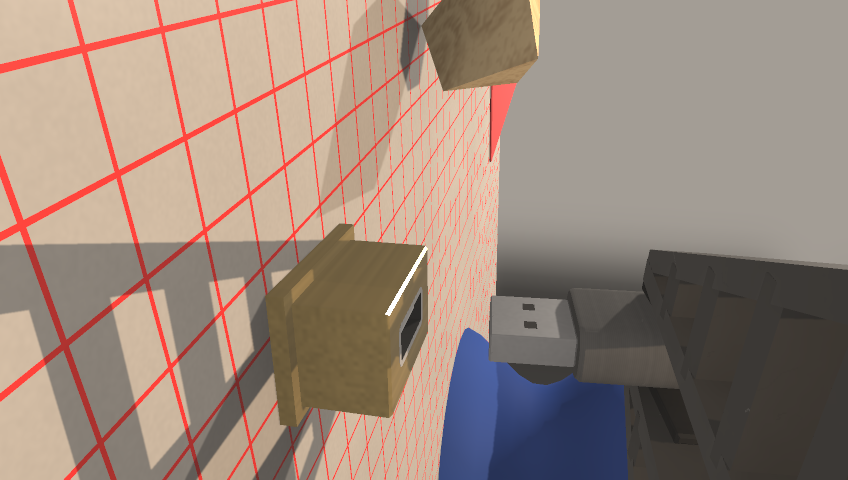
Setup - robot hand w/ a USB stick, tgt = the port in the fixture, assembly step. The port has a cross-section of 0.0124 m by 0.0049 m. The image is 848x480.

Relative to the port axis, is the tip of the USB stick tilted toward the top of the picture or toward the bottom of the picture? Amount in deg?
Down, 2°

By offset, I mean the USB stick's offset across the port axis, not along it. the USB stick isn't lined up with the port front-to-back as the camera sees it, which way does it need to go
forward, toward the camera

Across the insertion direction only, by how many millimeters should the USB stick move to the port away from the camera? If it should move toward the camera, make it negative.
-3.3 mm

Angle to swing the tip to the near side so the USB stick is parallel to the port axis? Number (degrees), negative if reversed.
-6

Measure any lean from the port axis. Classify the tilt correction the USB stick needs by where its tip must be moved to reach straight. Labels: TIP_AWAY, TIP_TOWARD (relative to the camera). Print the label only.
TIP_AWAY

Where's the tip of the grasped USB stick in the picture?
(489, 326)

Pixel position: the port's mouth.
(411, 324)

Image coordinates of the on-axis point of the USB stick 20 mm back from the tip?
(627, 335)

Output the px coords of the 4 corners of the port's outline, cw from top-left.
(420, 291), (421, 319), (401, 361), (400, 331)

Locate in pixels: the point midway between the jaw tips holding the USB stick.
(661, 315)

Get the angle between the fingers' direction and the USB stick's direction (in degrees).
87°

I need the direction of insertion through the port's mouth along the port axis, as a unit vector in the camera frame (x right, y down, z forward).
[-0.98, -0.07, 0.21]

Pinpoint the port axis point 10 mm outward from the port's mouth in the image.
(479, 331)

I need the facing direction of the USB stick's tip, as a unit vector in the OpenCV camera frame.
[-0.99, -0.05, 0.10]

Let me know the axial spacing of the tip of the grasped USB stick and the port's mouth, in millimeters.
11.1 mm

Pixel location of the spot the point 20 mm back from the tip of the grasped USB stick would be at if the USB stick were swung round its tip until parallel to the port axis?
(630, 340)

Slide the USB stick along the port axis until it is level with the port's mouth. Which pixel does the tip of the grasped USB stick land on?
(416, 319)

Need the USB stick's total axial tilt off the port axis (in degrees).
7°
